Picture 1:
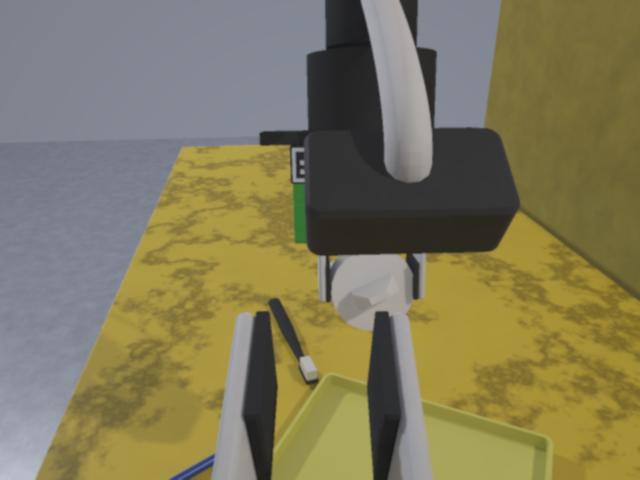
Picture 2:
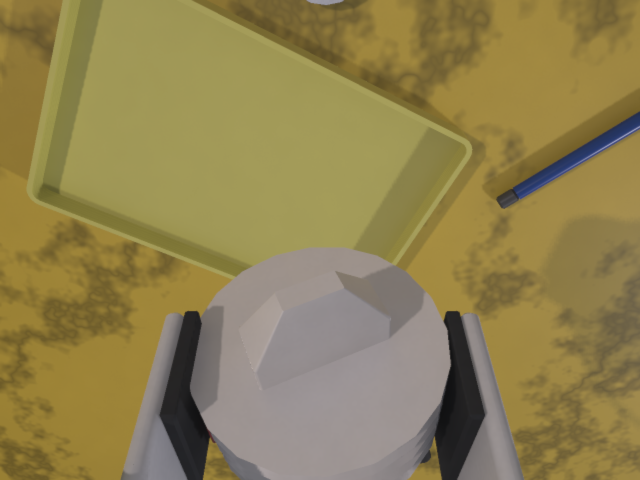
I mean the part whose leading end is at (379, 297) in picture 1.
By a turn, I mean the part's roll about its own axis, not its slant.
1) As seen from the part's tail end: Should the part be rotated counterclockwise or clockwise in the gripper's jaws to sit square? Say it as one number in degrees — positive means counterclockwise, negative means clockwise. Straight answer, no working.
22
